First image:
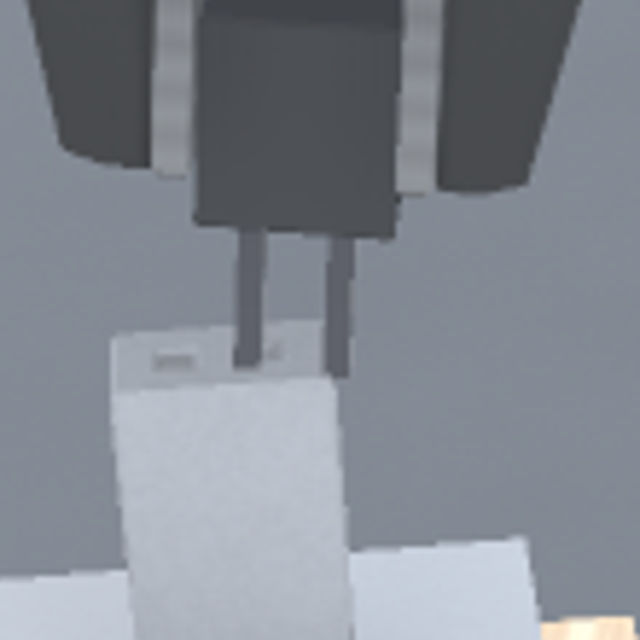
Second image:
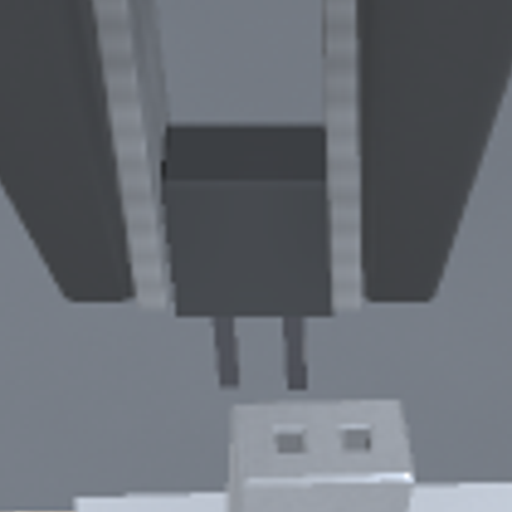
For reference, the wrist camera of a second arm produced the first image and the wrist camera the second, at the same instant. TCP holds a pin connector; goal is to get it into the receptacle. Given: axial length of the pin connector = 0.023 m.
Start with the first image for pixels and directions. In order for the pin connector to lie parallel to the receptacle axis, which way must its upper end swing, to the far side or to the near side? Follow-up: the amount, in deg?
far side, 1°
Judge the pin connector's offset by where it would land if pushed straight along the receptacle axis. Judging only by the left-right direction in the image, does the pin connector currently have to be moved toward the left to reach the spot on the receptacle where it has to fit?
Yes
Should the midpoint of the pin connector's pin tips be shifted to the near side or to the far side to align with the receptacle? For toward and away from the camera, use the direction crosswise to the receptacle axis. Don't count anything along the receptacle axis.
far side
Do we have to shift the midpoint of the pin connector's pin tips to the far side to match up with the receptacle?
yes
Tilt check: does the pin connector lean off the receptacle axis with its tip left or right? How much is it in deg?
left, 6°
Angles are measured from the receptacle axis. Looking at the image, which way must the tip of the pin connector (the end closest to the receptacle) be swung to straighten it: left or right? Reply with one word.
right
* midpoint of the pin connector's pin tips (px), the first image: [292, 367]
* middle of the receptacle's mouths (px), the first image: [220, 355]
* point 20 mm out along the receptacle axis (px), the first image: [192, 41]
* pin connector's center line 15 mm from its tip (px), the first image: [302, 129]
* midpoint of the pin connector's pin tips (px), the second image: [263, 381]
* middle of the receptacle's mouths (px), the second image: [323, 438]
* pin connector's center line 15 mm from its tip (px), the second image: [252, 236]
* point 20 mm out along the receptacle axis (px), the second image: [347, 246]
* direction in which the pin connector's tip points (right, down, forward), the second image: [-0.02, 0.56, 0.83]
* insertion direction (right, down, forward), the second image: [-0.12, 0.56, 0.82]
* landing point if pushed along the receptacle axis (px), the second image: [262, 393]
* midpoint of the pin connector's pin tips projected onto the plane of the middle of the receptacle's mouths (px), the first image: [293, 388]
